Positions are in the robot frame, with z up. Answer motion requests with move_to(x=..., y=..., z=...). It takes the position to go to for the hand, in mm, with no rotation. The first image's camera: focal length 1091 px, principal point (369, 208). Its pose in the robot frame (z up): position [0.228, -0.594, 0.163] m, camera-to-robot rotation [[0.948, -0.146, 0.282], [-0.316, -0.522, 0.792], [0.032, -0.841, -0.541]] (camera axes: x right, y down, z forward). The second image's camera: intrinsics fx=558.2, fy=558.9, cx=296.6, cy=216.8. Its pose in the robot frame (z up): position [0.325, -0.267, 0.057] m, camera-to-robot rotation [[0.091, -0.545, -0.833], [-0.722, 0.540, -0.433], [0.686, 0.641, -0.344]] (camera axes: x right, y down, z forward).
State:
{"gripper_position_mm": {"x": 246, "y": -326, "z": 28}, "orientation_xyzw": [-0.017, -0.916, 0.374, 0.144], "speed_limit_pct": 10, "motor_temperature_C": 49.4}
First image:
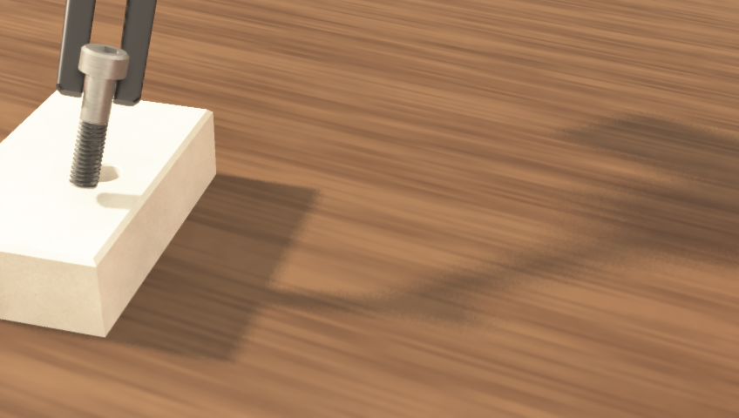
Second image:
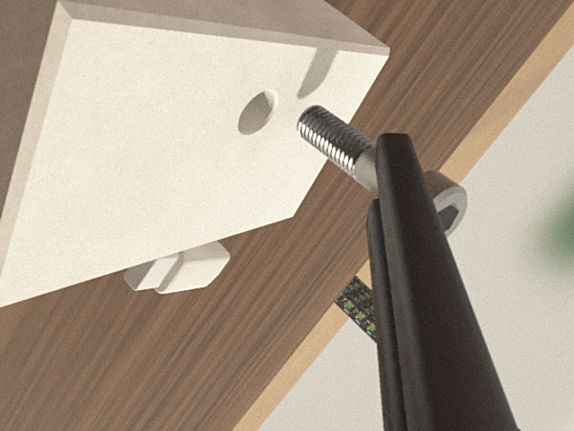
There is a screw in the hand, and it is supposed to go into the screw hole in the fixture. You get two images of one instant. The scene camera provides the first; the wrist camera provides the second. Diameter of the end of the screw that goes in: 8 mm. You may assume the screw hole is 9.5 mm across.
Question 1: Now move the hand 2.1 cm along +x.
move_to(x=267, y=-326, z=28)
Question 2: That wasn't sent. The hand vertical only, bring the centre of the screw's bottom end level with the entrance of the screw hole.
move_to(x=246, y=-326, z=24)
